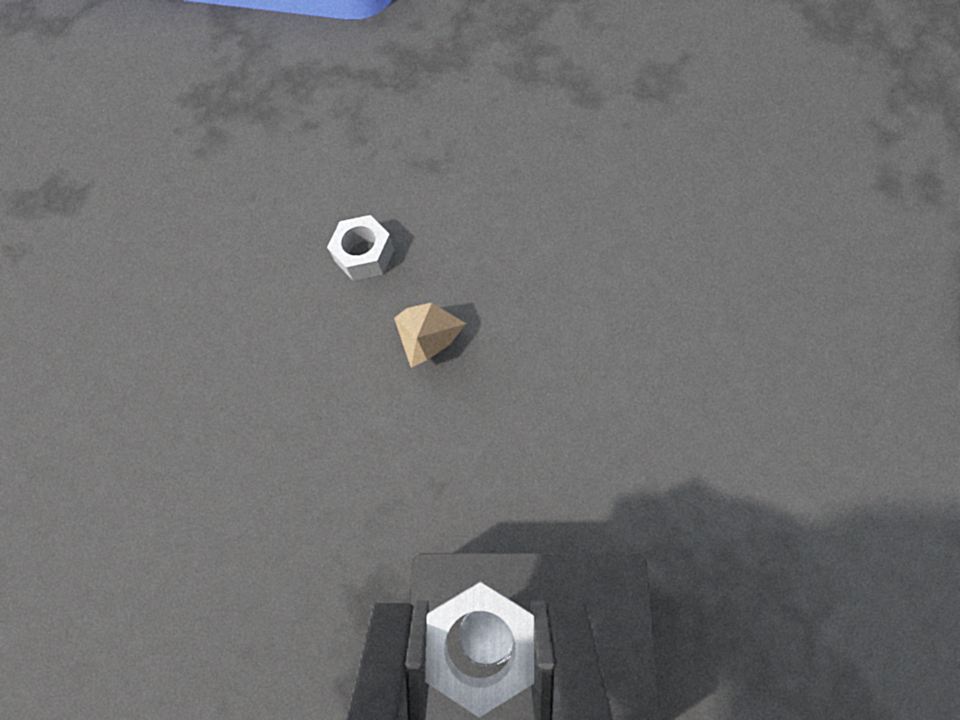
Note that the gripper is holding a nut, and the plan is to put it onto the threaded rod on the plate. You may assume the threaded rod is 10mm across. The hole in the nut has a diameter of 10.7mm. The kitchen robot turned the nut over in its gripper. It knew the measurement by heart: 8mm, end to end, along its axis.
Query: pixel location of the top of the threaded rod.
(486, 635)

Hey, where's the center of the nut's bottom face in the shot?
(480, 641)

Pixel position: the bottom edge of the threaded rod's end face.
(486, 665)

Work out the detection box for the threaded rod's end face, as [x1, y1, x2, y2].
[458, 605, 513, 665]

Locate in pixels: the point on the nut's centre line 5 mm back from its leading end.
(480, 645)

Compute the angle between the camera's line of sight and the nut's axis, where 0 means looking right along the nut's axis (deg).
6°

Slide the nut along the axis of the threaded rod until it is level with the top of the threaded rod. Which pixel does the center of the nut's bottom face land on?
(484, 642)

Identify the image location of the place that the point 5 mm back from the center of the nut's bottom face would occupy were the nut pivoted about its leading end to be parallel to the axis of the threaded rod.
(477, 641)

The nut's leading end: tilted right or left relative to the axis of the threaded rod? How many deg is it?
Left, 5°

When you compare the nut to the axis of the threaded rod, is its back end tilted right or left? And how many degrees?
Right, 5°

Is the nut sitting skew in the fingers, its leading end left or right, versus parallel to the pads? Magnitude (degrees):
0°

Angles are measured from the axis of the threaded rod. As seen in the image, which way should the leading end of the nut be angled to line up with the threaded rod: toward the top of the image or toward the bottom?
bottom

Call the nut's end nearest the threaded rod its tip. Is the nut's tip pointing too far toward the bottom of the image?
No

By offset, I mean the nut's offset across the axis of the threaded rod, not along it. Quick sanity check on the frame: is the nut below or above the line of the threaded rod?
Below

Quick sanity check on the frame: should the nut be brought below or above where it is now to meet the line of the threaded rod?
Above

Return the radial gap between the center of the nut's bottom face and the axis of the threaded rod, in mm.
1.2 mm
